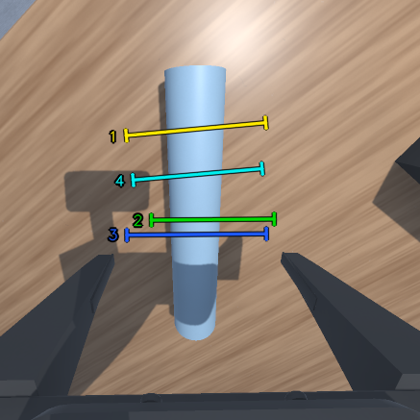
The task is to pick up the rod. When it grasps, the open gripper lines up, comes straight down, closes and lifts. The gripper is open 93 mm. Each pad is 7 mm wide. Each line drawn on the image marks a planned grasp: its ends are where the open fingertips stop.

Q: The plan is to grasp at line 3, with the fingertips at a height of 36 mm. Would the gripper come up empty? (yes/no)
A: yes
